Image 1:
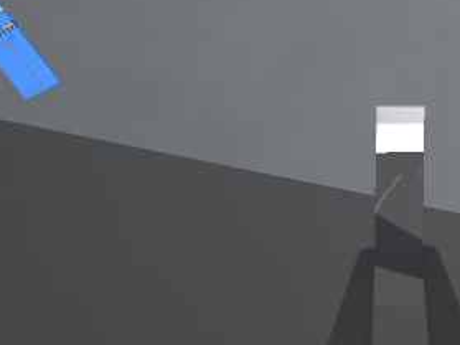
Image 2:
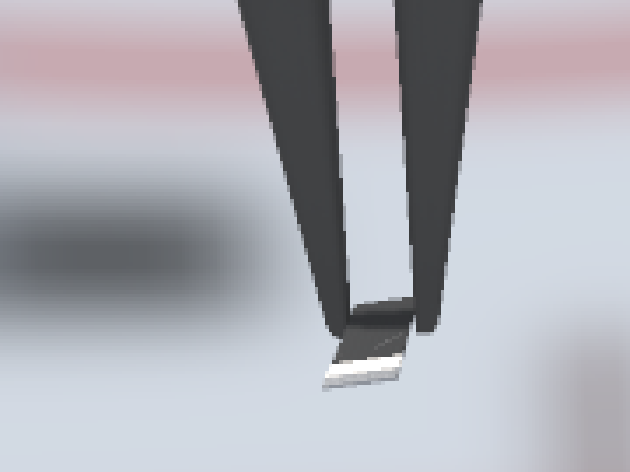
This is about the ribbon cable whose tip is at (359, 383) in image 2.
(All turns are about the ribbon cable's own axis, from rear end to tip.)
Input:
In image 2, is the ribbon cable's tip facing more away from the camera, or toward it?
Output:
toward
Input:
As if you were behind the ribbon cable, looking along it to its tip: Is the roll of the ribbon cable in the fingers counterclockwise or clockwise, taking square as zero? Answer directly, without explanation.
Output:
clockwise
